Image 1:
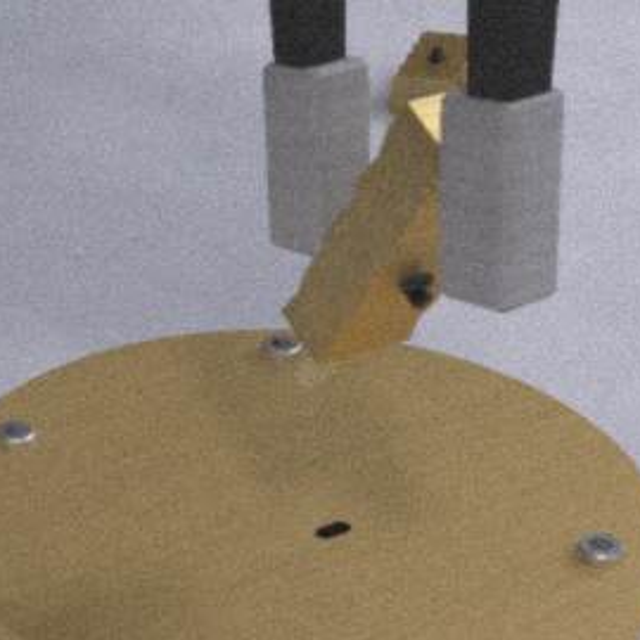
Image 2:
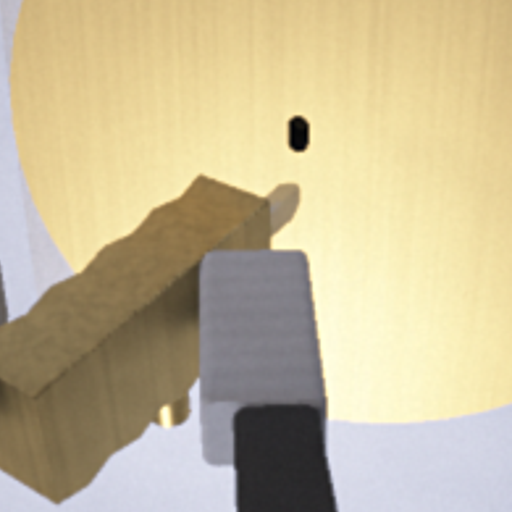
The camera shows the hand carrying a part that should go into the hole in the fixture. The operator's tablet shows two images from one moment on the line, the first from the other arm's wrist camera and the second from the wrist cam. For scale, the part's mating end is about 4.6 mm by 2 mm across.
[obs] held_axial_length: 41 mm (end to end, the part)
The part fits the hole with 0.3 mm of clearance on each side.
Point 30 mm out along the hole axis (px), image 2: (265, 278)
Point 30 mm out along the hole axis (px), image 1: (358, 310)
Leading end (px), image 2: (295, 194)
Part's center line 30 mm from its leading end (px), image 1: (424, 201)
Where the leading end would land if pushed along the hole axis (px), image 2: (314, 101)
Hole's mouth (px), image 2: (298, 134)
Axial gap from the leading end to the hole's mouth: 21.3 mm
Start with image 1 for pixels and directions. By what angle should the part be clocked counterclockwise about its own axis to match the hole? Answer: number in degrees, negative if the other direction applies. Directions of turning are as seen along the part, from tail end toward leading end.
0
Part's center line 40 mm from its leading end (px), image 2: (24, 424)
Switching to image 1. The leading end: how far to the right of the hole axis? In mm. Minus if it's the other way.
-4.7
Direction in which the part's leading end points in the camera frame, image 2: [0.53, -0.40, 0.75]
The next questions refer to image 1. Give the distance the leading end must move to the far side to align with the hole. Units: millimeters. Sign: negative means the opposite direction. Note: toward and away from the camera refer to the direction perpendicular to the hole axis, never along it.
+1.7
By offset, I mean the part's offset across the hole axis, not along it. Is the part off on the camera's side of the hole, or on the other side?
the camera's side
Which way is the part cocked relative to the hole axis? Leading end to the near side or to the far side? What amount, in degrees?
Far side, 19 degrees
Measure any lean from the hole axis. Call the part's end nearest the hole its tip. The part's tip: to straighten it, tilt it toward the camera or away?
Toward, by 19°.
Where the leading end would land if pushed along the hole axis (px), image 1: (293, 534)
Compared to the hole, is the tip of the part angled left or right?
Left.
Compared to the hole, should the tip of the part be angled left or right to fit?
Right.
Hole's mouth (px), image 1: (332, 530)
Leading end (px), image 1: (309, 382)
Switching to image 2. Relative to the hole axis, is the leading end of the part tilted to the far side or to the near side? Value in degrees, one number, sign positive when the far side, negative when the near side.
-7
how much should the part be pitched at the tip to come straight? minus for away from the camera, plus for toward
-7°
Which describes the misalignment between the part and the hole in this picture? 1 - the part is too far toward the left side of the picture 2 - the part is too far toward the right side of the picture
2
